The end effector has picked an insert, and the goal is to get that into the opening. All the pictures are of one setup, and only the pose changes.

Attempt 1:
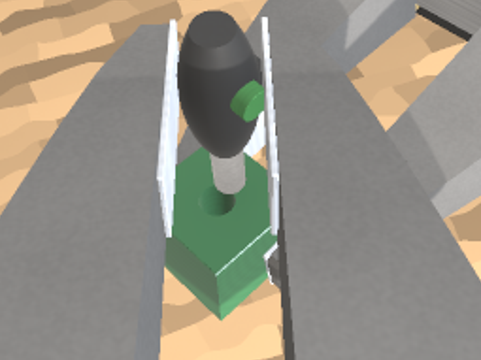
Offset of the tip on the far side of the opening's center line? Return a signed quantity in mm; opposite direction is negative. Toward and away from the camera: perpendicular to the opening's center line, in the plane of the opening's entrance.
4
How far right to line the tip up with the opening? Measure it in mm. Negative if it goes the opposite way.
-2

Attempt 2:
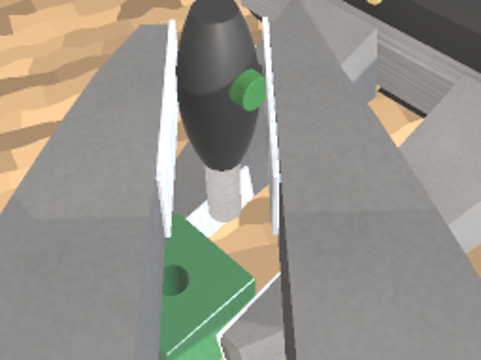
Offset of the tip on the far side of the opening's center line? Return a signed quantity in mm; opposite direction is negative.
3
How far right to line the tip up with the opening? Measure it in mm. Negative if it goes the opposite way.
-10

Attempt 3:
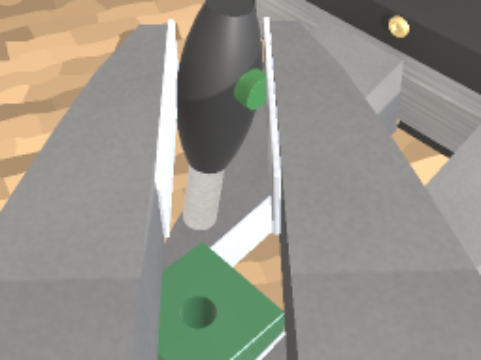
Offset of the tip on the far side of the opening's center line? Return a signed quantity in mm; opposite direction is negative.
8
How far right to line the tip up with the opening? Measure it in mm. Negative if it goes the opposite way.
0

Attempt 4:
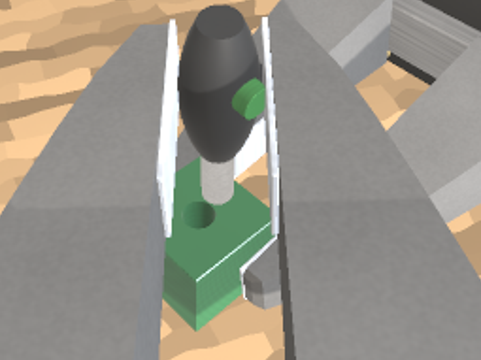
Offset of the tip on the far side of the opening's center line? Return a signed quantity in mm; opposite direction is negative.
-2
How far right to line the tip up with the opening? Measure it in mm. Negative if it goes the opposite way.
-3

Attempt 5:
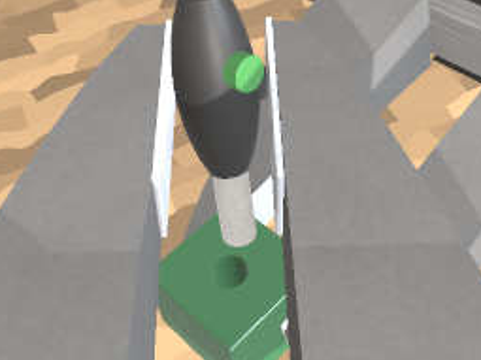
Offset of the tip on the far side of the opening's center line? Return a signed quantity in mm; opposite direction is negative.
-1
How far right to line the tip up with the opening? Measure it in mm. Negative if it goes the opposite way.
-3

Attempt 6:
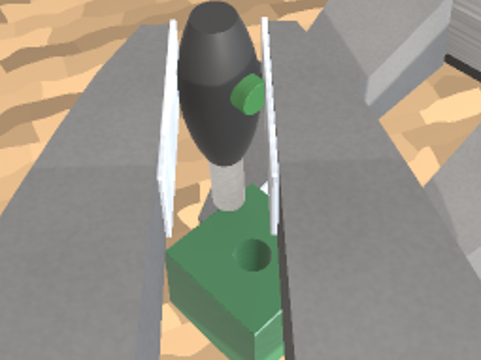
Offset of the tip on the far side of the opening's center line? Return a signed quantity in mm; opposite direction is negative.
10
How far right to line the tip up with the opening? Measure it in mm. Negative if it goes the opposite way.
4

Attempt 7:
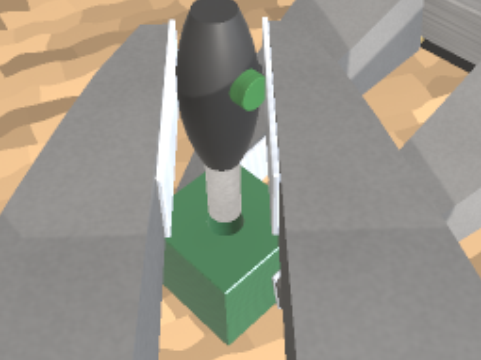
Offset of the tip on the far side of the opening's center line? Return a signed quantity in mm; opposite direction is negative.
0
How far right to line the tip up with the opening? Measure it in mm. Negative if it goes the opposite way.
0

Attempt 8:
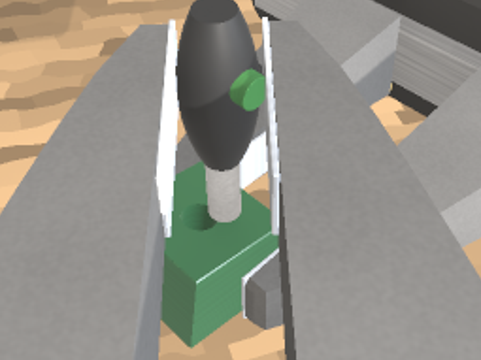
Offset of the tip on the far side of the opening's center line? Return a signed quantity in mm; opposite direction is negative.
0
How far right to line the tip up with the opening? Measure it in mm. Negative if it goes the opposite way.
-4
